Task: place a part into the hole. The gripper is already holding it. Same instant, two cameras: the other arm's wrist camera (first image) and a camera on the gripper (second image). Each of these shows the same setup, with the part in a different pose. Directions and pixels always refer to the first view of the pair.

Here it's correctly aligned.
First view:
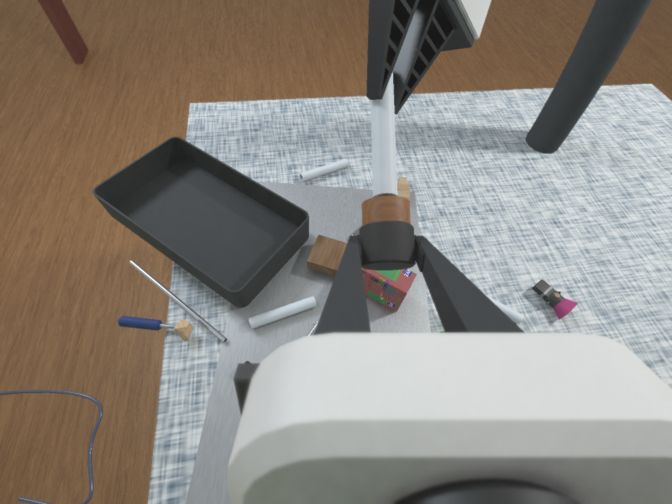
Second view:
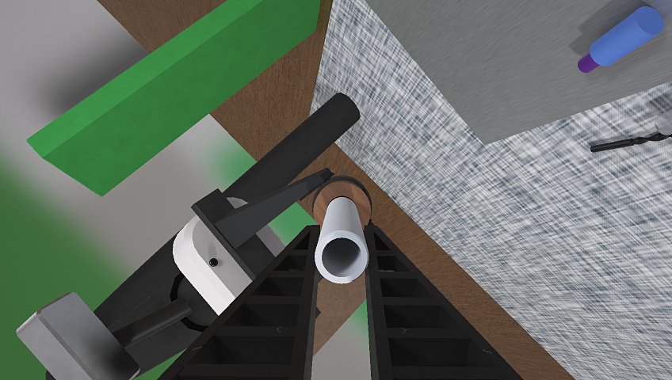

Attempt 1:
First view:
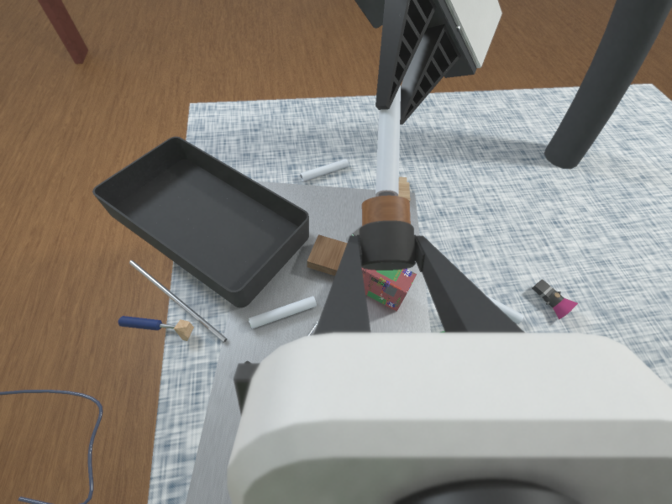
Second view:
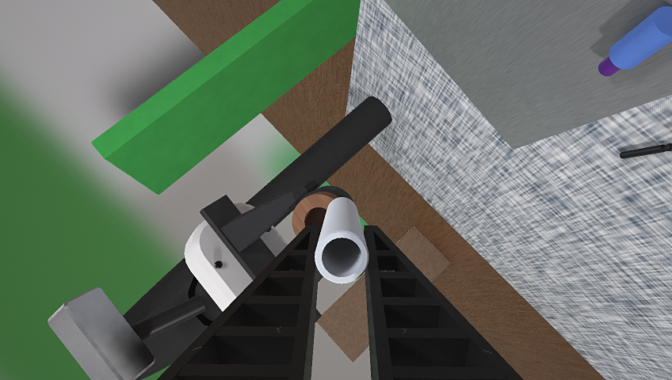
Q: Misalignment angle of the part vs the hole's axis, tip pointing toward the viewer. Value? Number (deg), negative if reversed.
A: 6
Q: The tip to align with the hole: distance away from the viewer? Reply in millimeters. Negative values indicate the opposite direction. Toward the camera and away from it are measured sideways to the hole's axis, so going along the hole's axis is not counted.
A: -13.0
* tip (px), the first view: [386, 195]
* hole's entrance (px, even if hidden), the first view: [385, 204]
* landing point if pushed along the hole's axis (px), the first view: [387, 211]

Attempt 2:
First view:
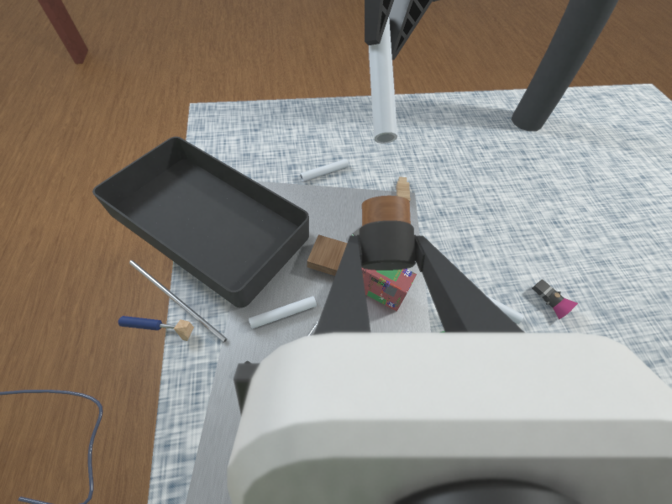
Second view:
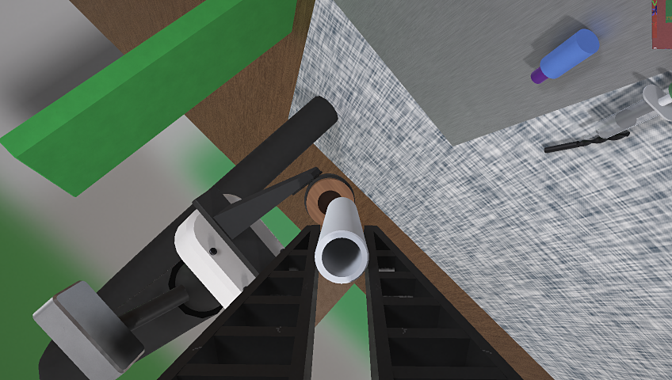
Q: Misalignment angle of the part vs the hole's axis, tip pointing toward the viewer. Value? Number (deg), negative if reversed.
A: -3
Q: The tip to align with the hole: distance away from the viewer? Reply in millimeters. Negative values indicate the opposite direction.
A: -3.5
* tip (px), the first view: [385, 138]
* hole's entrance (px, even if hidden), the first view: [385, 204]
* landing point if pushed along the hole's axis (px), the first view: [387, 206]
